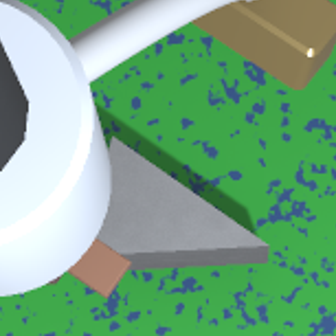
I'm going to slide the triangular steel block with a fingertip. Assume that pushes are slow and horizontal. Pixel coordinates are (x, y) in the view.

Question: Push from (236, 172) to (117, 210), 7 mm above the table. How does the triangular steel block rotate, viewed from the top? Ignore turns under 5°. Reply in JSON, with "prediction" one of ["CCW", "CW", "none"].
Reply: {"prediction": "CCW"}
